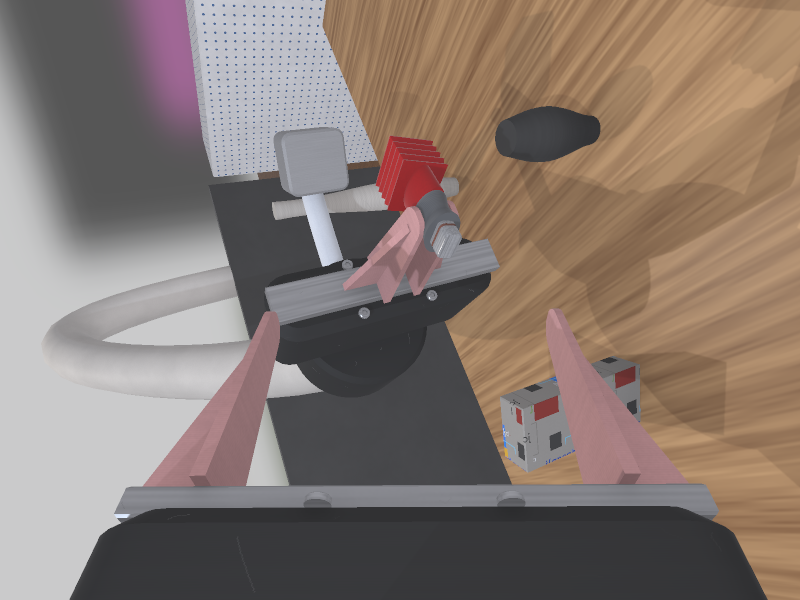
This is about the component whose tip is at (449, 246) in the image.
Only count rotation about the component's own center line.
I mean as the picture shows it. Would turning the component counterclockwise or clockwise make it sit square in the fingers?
Counterclockwise
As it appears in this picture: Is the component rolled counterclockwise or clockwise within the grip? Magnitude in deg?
Clockwise, 9°
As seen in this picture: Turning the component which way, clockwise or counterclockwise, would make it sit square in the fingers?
Counterclockwise
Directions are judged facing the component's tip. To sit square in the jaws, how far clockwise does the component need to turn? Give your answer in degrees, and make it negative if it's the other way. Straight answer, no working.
-9
